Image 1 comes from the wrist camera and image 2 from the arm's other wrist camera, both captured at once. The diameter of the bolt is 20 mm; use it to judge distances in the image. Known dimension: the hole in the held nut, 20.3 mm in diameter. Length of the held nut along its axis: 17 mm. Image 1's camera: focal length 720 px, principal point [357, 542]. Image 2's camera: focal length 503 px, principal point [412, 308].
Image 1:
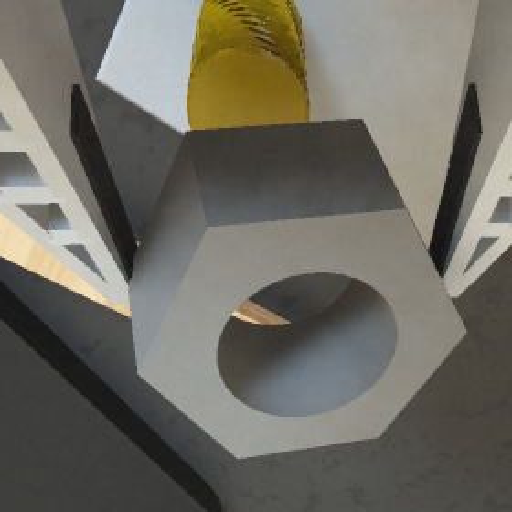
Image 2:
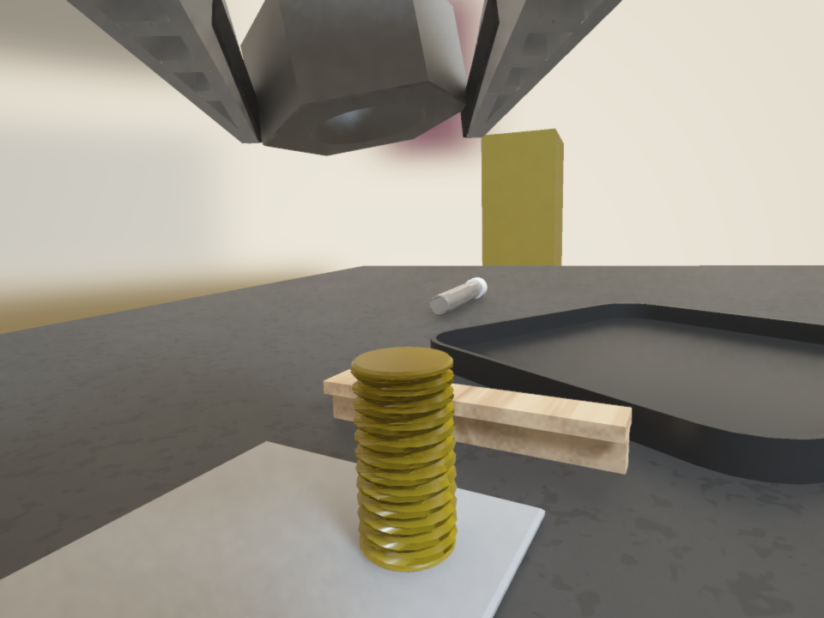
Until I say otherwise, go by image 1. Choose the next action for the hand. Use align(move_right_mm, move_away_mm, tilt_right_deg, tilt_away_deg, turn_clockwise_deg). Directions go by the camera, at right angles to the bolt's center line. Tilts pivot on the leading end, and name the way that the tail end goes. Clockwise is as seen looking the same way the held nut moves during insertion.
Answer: align(-4.5, 1.0, -10, -4, 0)
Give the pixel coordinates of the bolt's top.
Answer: [248, 117]
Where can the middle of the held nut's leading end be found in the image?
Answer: [280, 258]
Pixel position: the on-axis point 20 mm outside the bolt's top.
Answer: [246, 178]
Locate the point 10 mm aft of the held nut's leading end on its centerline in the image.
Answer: [296, 311]
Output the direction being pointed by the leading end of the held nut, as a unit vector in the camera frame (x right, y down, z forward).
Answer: [-0.24, -0.82, 0.52]
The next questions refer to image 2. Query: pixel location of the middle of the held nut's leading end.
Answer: [368, 126]
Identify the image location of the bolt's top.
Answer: [402, 358]
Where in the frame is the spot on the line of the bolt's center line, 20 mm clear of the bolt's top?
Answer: [398, 252]
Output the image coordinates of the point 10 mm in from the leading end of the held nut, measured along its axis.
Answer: [356, 67]
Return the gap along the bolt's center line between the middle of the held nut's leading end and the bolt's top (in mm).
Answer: 42.1 mm
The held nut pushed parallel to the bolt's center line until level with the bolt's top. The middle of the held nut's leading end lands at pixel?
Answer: [378, 360]
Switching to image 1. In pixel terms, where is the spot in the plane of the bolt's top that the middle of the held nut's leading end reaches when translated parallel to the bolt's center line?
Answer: [276, 112]
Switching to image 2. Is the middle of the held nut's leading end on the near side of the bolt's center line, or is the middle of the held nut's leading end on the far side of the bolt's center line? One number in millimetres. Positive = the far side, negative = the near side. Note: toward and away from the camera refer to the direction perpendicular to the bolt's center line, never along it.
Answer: -0.8
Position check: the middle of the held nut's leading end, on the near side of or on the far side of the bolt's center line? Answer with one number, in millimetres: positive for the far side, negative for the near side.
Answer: -0.8
